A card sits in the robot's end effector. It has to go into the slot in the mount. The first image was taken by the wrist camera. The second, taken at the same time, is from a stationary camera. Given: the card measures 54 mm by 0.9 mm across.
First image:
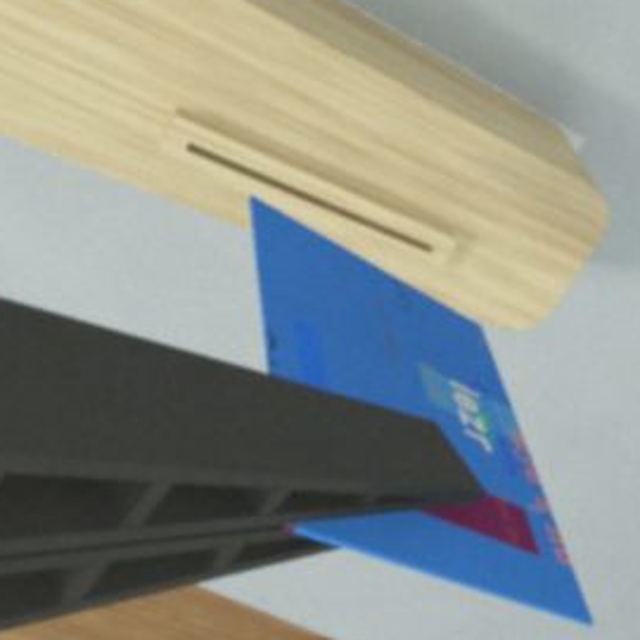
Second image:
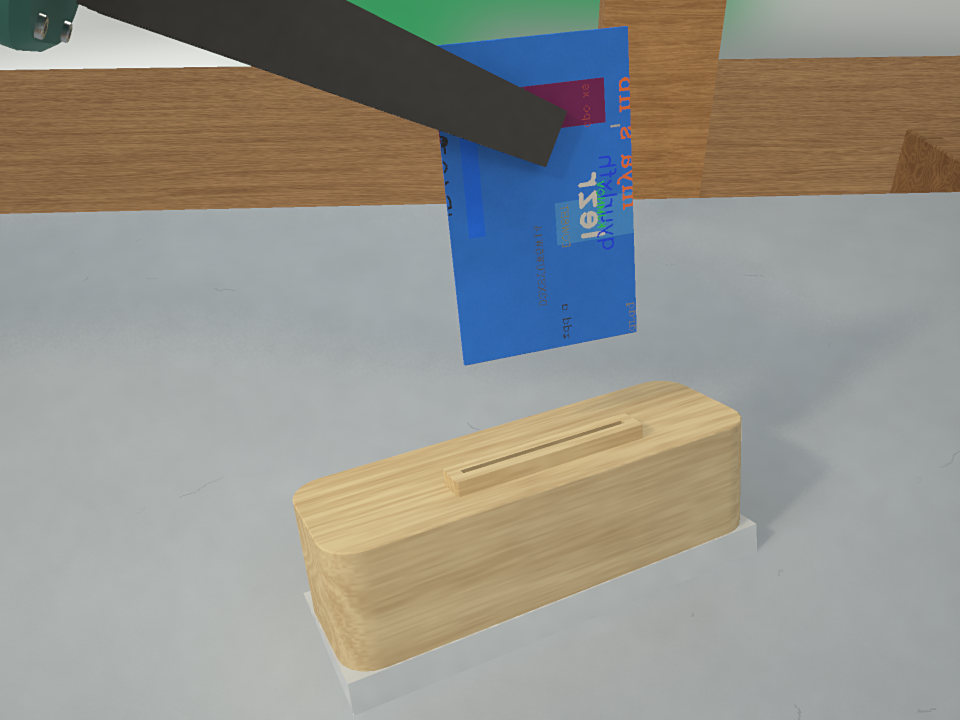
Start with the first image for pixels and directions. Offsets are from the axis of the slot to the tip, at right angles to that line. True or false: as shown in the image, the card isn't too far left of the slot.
True
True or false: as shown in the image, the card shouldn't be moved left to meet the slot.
False
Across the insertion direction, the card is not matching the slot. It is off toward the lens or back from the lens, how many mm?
Back from the lens, 0.6 mm.
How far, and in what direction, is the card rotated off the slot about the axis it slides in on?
9 degrees clockwise
